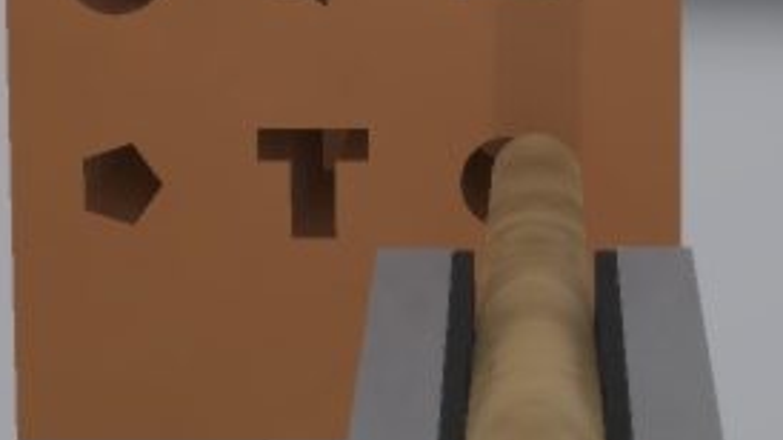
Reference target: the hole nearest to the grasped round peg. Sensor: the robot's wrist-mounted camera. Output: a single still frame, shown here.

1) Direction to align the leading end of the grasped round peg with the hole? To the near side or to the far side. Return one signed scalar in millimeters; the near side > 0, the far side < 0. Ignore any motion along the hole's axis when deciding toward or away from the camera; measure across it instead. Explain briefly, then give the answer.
Tip at [536, 176], hole at [507, 183]
Gap along the axis ≈ 1.2 mm
Pushed straight in, it lands at [536, 173]
Its miss has a component of 11.0 px to the near side
Scale that way ≈ 10.67 px/mm
Offset = 11.0 / 10.67 = 1.0 mm
Final answer: -1.0
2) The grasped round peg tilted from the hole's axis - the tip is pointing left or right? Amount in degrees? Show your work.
Tip at [536, 176]
30 mm back along its center line: [535, 298]
If it were straight, that would be at [537, 301]
The difference has a component of 1.5 px left
At about 13.87 px/mm, that's 1.5 / 13.87 = 0.1 mm
Its tail end leans asin(0.1 / 30) = 0° that way
Final answer: 0°
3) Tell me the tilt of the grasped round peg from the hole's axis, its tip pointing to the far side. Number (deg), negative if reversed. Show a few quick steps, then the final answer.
If it were straight, the grasped round peg would be seen about 17° from end-on
It's seen about 17° from end-on
Its tail end leans 17 - 17 = 0°
Final answer: 0
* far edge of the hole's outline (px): [506, 229]
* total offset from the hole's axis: 2.8 mm
